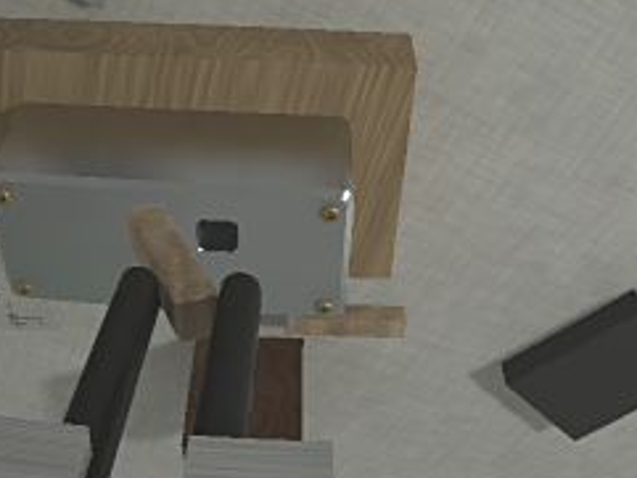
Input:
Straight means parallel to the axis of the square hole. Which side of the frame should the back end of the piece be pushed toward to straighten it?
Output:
Left
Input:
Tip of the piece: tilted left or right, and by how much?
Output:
Left by 21°
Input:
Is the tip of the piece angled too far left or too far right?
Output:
Too far left
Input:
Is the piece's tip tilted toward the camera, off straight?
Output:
No.
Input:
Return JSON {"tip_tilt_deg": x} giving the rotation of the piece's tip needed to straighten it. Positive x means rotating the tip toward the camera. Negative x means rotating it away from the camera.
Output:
{"tip_tilt_deg": 20}
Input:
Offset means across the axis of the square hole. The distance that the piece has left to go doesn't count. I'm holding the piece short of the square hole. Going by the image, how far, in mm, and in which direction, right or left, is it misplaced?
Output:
16.2 mm, left
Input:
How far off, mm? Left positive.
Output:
16.2 mm
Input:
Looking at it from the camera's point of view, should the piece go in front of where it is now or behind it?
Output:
behind
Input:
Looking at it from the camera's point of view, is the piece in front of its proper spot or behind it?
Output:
front
